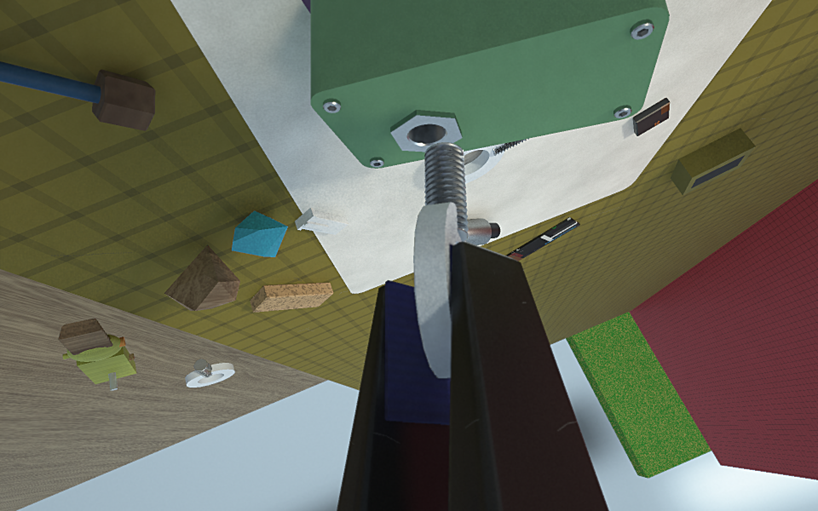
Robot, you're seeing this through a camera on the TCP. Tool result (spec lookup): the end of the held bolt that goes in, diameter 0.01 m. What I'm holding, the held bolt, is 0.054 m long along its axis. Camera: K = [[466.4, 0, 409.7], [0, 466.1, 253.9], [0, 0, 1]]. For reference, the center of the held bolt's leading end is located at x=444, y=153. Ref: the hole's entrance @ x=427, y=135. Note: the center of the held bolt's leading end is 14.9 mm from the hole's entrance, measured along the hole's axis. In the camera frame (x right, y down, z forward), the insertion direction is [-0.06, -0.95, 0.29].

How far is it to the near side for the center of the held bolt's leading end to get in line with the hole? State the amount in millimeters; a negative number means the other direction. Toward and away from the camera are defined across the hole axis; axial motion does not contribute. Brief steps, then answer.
Tip at x=444, y=153, hole at x=427, y=135
Gap along the axis ≈ 14.9 mm
Pushed straight in, it lands at x=439, y=101
Its miss has a component of 31.9 px to the near side
Scale that way ≈ 2.07 px/mm
Offset = 31.9 / 2.07 = 15.4 mm
So: -15.4
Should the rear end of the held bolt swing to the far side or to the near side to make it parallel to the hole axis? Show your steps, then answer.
If it were straight, the held bolt would be seen about 61° from end-on
It's seen about 54° from end-on
Its rear end leans 61 - 54 = 7° to the near side, so its tip points to the far side
So: Far side
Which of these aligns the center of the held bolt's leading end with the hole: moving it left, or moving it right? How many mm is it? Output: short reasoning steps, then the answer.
Tip at x=444, y=153, hole at x=427, y=135
Gap along the axis ≈ 14.9 mm
Pushed straight in, it lands at x=439, y=101
Its miss has a component of 15.0 px right
Scale that way ≈ 3.68 px/mm
Offset = 15.0 / 3.68 = 4.1 mm
So: 4.1 mm left
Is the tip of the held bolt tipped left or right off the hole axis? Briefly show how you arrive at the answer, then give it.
Tip at x=444, y=153
30 mm back along its center line: x=447, y=265
If it were straight, that would be at x=454, y=270
The difference has a component of 6.8 px left
At about 4.46 px/mm, that's 6.8 / 4.46 = 1.5 mm
Its rear end leans asin(1.5 / 30) = 3° that way, so its tip points right
So: Right
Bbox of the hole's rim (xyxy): [408, 124, 445, 145]
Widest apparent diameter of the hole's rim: 37 px
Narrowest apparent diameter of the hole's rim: 20 px
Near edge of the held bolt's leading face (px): x=443, y=141
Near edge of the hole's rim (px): x=425, y=125
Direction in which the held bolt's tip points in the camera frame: [0.00, -0.92, 0.40]
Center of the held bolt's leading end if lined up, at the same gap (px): x=430, y=182
